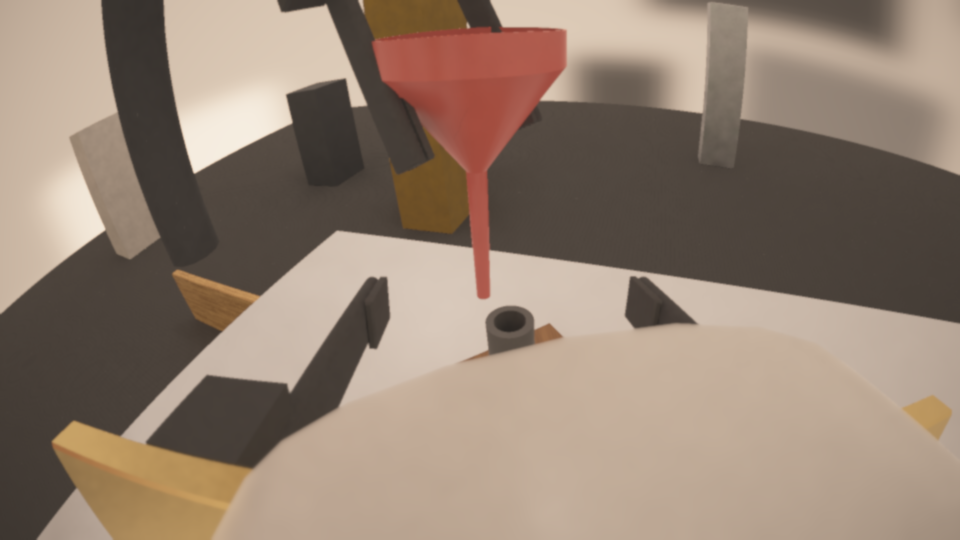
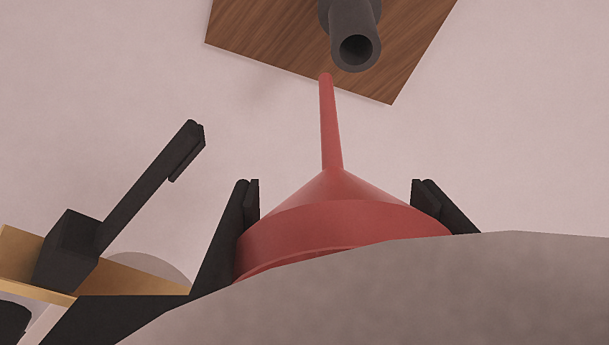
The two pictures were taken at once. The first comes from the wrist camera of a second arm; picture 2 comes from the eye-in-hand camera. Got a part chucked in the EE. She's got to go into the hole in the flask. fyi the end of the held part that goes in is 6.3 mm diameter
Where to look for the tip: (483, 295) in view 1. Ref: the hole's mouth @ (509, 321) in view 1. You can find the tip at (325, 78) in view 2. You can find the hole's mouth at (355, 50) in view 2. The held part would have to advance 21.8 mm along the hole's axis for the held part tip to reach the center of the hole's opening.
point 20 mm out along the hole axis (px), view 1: (507, 282)
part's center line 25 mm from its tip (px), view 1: (480, 235)
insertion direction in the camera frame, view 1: [0.09, 0.82, 0.56]
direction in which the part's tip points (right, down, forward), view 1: [0.05, 0.82, 0.57]
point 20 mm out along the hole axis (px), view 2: (360, 76)
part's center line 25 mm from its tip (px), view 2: (328, 121)
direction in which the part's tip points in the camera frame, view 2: [-0.01, -0.72, 0.69]
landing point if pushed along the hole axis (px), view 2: (324, 49)
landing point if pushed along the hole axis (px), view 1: (488, 338)
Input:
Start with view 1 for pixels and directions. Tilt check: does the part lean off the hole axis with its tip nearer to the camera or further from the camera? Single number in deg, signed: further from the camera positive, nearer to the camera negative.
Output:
+0.4
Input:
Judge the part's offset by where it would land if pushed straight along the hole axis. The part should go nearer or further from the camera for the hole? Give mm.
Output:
Further, 9.1 mm.
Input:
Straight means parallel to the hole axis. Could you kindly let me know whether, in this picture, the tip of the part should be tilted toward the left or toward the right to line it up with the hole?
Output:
The tip should be tilted toward the right.
